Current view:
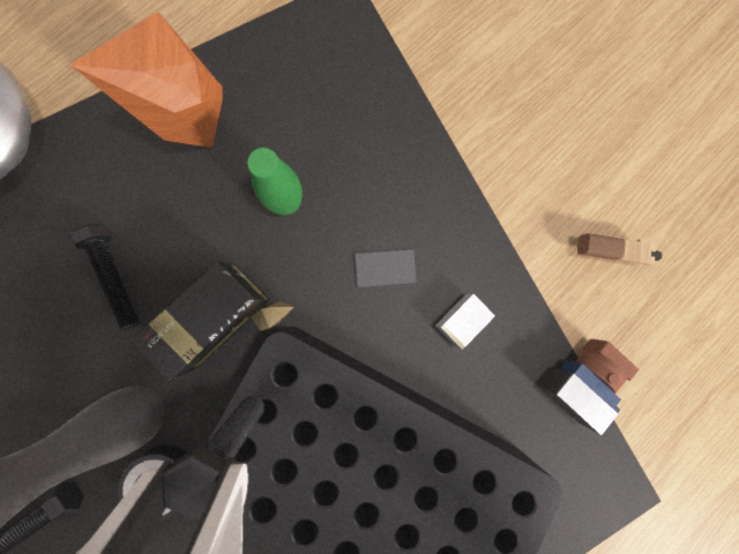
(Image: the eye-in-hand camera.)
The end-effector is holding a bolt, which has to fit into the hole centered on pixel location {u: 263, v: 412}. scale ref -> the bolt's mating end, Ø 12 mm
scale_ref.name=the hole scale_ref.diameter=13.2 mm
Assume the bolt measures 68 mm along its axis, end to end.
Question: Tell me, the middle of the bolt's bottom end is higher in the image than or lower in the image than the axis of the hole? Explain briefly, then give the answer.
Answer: Tip at (252, 406), hole at (263, 412)
Gap along the axis ≈ 17.1 mm
Pushed straight in, it lands at (260, 397)
Its miss has a component of 14.3 px toward the top of the picture
Scale that way ≈ 1.88 px/mm
Offset = 14.3 / 1.88 = 7.6 mm
Answer: higher
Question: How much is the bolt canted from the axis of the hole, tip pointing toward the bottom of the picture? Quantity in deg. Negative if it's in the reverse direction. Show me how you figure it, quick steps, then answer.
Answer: Tip at (252, 406)
50 mm back along its center line: (212, 461)
If it were straight, that would be at (219, 445)
The difference has a component of 16.7 px toward the bottom of the picture
At about 2.81 px/mm, that's 16.7 / 2.81 = 5.9 mm
Its back end leans asin(5.9 / 50) = 7° that way, so its tip points toward the top of the picture
Answer: -7
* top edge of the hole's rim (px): (264, 399)
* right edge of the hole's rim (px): (276, 411)
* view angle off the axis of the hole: 19 degrees
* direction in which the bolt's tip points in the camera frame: [-0.02, -0.05, 1.00]
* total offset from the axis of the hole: 7.9 mm
